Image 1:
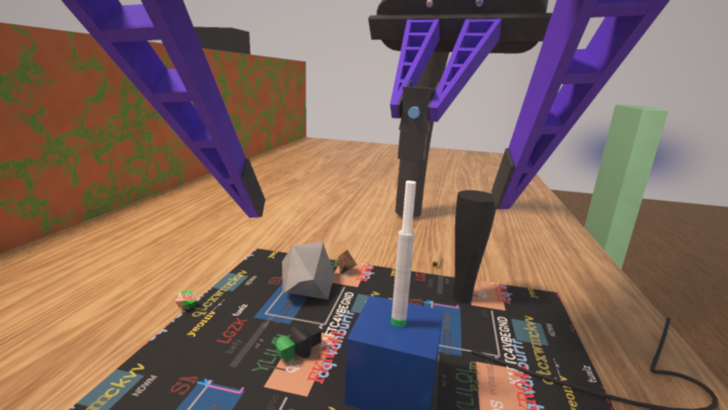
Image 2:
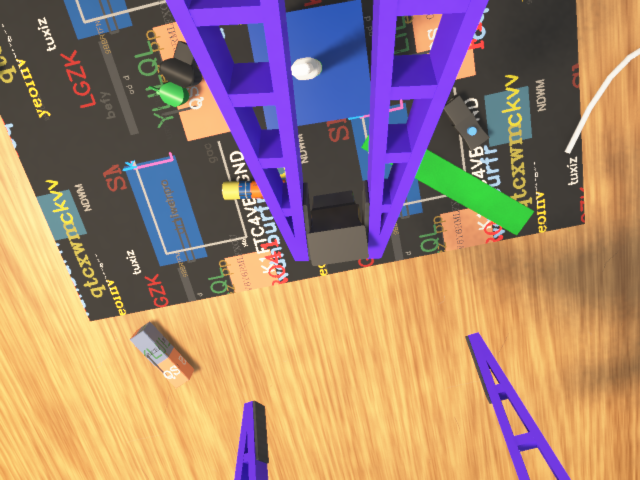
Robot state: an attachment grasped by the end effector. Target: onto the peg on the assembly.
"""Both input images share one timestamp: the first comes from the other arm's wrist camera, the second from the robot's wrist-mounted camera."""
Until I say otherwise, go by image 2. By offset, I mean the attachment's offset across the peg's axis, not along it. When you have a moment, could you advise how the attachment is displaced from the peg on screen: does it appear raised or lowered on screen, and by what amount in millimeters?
Lowered, 48 mm

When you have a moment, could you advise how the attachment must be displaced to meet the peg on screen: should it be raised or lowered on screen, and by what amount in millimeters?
Raised, 48 mm

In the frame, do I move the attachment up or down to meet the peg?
up

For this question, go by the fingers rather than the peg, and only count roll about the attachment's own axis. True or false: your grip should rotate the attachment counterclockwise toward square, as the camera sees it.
False

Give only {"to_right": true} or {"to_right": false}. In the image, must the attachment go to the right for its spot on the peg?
{"to_right": false}

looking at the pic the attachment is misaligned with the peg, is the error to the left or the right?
to the right

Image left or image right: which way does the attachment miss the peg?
Image right
